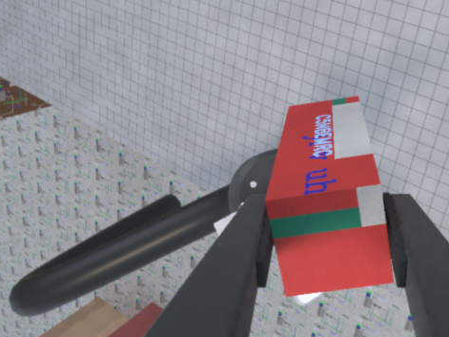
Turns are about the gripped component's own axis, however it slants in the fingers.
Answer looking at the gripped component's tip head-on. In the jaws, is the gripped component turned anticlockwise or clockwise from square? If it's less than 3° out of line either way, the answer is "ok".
clockwise
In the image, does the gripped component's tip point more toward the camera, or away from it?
away
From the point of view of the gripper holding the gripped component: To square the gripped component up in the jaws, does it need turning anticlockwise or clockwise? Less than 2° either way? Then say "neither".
clockwise
